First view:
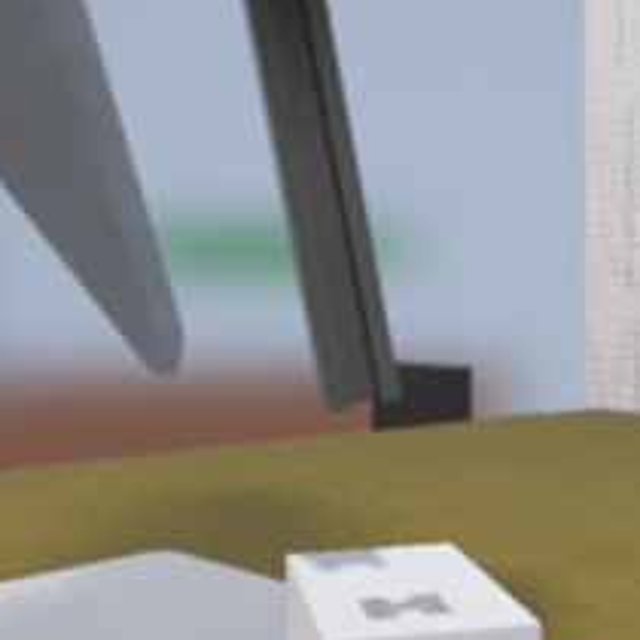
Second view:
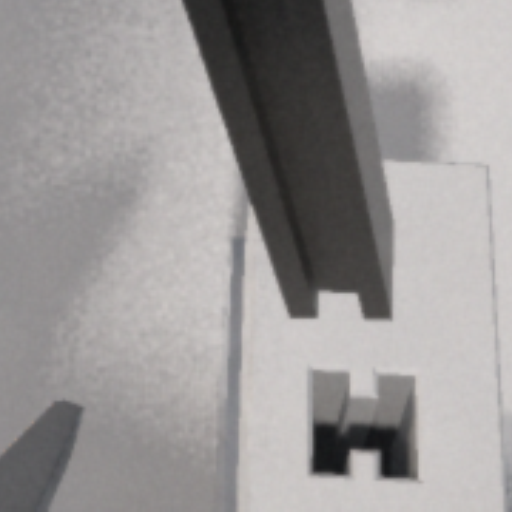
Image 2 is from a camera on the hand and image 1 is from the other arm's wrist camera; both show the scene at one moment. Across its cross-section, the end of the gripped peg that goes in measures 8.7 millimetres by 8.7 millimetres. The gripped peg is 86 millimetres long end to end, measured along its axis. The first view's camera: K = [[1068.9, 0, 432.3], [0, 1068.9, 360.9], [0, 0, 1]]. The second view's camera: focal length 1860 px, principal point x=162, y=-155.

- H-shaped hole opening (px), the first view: x=405, y=603
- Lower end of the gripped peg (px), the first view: x=361, y=400
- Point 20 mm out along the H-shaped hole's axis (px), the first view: x=403, y=436
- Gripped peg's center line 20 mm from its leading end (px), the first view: x=329, y=237
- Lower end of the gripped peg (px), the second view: x=342, y=270
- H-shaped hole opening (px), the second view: x=365, y=421
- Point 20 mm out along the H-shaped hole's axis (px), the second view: x=387, y=344
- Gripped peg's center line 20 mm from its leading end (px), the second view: x=317, y=173
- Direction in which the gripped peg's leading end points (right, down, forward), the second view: [0.18, 0.56, 0.81]
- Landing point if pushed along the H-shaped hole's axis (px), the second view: x=321, y=369
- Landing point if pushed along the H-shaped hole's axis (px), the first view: x=363, y=594
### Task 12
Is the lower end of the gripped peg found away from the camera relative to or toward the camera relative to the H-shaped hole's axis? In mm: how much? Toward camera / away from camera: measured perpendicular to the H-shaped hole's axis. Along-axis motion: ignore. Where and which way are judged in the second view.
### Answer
Away, 3.7 mm
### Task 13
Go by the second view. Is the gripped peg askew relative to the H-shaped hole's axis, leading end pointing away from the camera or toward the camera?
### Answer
Away
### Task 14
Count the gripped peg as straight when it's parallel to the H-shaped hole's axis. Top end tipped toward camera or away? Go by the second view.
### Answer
toward
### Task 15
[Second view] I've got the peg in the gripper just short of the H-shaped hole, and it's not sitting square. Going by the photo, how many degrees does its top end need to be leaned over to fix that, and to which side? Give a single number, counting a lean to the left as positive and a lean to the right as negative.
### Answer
-10°
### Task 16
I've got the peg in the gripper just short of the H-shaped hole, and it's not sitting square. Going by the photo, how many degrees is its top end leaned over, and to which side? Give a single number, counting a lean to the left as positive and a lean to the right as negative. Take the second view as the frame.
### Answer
10°
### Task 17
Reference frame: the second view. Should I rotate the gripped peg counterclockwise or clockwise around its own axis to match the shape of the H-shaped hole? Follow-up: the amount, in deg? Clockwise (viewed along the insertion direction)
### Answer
Counterclockwise, 2°
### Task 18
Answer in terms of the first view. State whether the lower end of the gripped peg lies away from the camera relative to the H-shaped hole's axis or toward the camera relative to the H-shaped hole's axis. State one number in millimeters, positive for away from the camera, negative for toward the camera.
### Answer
3.9
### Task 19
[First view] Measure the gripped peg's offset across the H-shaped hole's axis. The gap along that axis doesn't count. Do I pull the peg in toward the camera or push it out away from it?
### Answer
Pull it in toward the camera, 3.9 mm.
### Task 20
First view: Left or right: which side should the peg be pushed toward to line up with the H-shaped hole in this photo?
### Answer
right
